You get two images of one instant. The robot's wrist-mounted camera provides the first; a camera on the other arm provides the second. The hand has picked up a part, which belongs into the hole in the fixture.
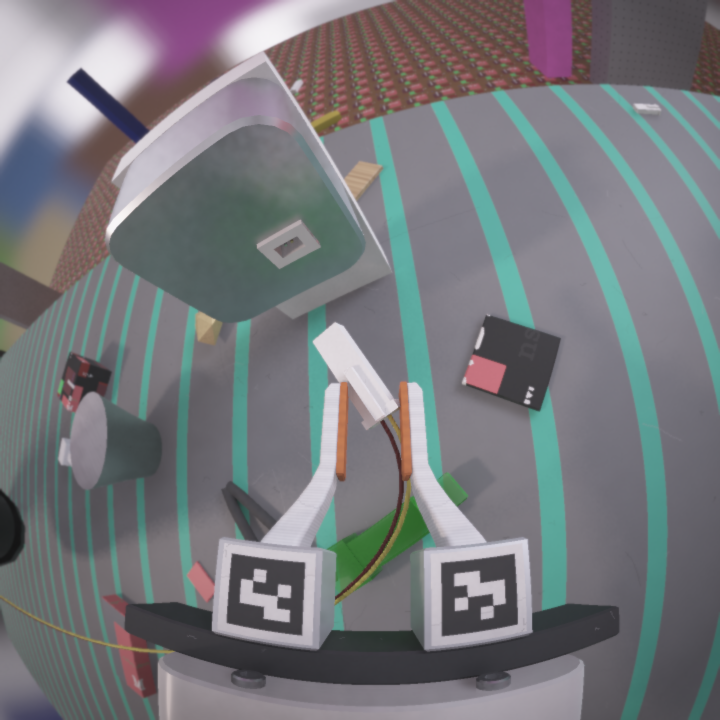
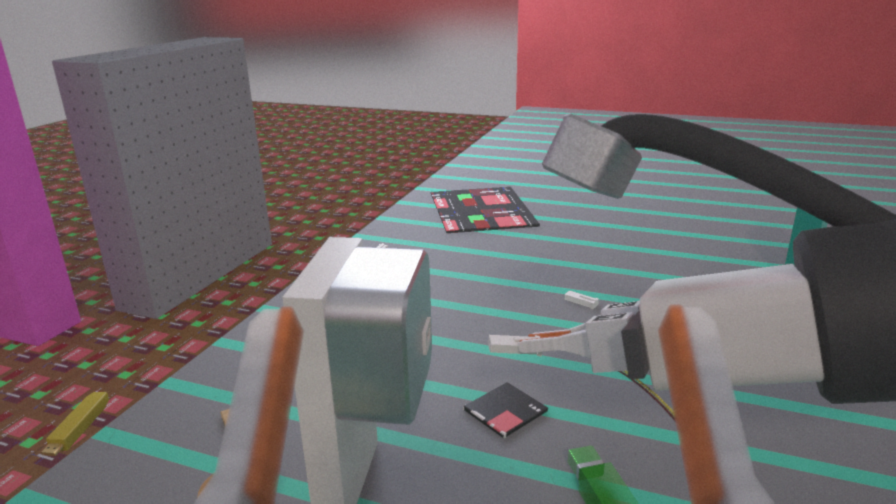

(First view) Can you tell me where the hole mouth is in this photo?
(289, 247)
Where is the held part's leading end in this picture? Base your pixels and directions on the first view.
(327, 333)
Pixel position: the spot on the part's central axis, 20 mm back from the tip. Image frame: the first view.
(375, 403)
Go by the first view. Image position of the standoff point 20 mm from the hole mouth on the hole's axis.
(303, 307)
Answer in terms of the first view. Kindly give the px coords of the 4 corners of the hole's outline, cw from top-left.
(273, 249), (296, 236), (305, 246), (282, 258)
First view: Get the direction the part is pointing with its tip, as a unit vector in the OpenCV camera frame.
[-0.54, -0.78, 0.30]
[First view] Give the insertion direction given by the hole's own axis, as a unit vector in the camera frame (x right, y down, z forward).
[-0.27, -0.88, 0.40]
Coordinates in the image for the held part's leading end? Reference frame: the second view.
(489, 343)
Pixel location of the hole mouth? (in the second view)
(428, 335)
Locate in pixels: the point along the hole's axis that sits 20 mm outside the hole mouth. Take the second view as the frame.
(473, 338)
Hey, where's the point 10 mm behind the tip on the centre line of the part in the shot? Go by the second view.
(511, 344)
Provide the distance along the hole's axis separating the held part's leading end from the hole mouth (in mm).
27 mm
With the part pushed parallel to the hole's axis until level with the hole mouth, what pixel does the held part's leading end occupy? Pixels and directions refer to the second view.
(430, 340)
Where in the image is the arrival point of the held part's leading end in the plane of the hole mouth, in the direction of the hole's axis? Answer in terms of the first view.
(306, 250)
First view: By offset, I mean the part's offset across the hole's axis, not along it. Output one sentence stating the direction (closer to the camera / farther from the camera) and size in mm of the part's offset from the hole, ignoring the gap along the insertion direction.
The part is 3 mm farther from the camera.
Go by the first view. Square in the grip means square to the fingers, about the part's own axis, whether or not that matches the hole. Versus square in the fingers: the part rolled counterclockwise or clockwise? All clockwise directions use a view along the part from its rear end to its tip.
Counterclockwise
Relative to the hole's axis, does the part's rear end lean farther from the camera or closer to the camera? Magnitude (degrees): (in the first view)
Farther, 3.2°
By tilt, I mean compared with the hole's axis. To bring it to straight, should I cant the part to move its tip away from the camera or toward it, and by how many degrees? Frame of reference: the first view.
Tip away from the camera, 3.2°
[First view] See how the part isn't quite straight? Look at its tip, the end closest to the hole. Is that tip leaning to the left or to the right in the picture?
Left
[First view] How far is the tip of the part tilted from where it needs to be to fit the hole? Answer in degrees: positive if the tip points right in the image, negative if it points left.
-17.3°
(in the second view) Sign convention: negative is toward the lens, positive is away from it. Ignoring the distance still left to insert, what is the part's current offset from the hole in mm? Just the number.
5
